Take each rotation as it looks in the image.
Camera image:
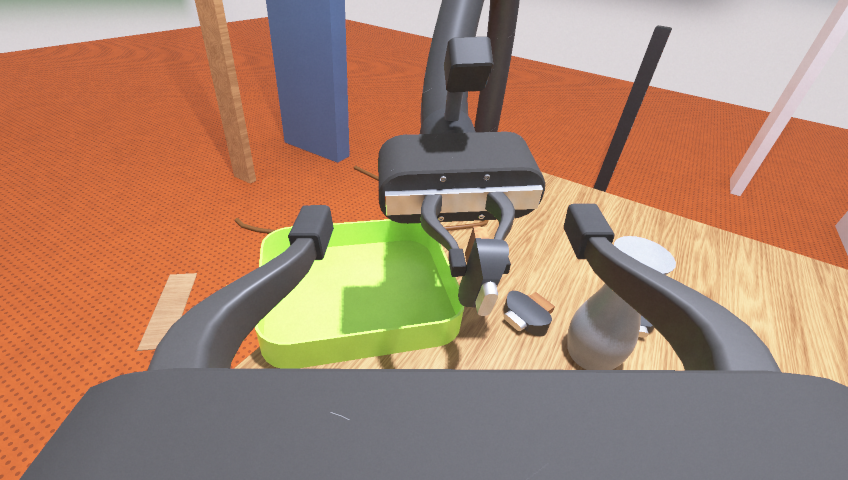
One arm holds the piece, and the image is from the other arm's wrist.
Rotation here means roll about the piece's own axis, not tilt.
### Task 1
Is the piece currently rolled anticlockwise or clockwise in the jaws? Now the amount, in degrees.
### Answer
Clockwise, 7 deg
